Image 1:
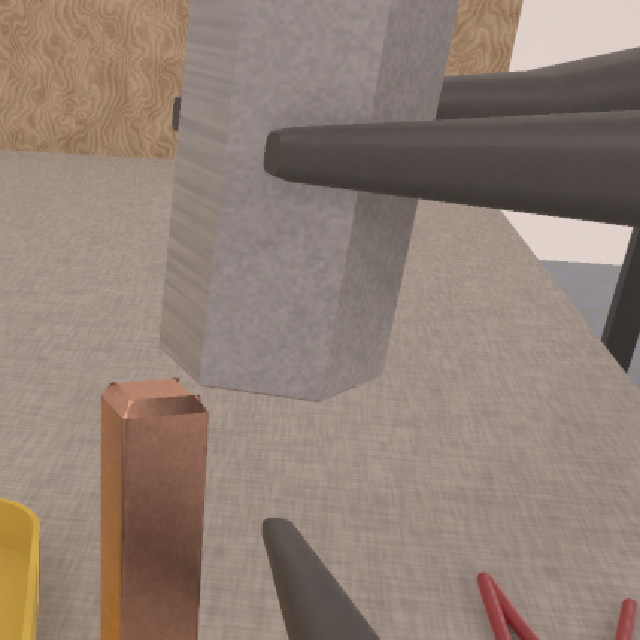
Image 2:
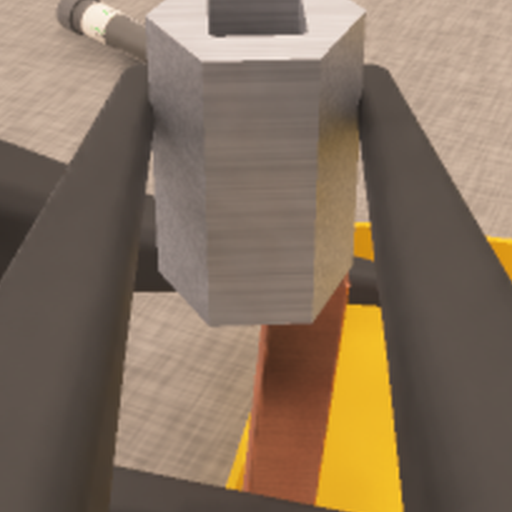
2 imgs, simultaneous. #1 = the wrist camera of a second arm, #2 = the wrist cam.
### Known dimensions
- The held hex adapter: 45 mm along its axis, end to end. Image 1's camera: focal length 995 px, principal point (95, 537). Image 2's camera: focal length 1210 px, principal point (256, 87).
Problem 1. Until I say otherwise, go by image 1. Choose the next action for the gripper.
Tilt the held hex adapter's tail end 4° to the left and 4° away from the viewer, pivoting on its leading end. Roll it 2° clockwise, as seen from its tail end. Shift the held hex adapter 15.4 mm to the left and 4.6 mm away from the viewer. Then push it straight on.
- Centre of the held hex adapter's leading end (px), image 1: (267, 362)
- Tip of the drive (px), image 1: (154, 388)
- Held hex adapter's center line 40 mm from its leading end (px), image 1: (317, 27)
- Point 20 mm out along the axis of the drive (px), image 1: (157, 243)
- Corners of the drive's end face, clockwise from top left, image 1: (109, 381), (177, 376), (201, 396), (128, 402)
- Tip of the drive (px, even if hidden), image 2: (310, 252)
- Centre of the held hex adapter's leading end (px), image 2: (256, 269)
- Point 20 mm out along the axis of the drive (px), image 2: (324, 150)
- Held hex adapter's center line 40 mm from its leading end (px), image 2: (256, 42)
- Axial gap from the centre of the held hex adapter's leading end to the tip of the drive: 5.4 mm
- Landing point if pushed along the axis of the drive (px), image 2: (253, 297)
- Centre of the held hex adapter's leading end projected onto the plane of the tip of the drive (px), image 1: (264, 401)
